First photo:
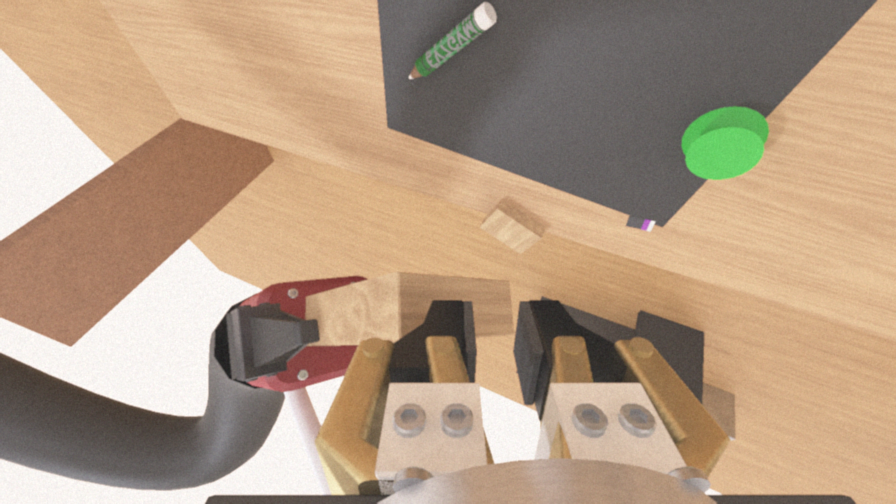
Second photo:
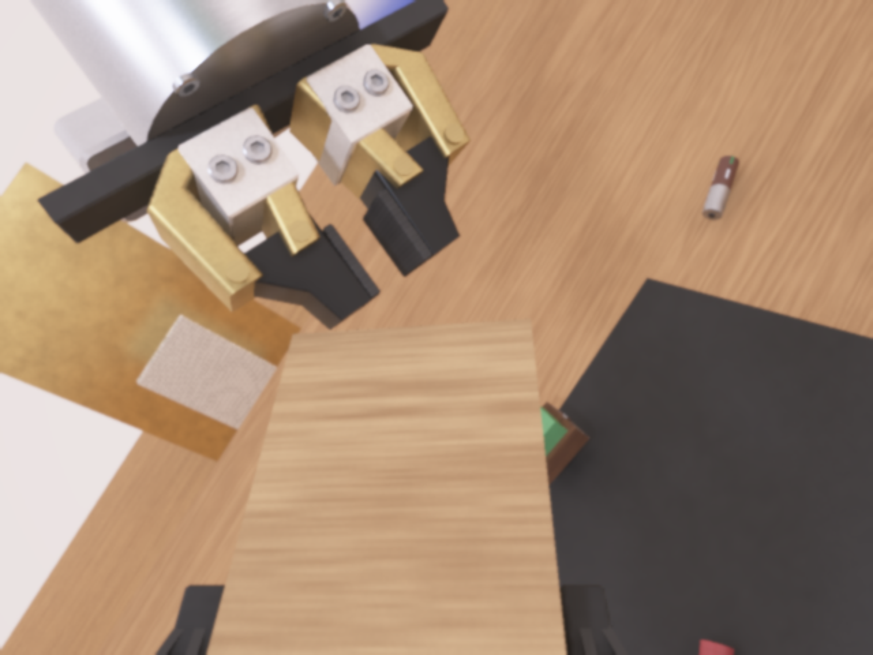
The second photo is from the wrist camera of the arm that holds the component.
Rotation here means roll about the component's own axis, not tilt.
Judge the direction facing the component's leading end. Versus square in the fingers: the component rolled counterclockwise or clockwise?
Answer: Clockwise

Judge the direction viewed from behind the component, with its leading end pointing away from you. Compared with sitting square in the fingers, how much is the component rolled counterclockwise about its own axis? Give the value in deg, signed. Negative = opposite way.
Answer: 8

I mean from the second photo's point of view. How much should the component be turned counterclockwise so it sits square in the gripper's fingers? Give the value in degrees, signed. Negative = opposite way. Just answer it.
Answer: -8

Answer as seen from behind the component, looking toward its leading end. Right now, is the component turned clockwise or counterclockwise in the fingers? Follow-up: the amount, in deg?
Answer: Counterclockwise, 8°
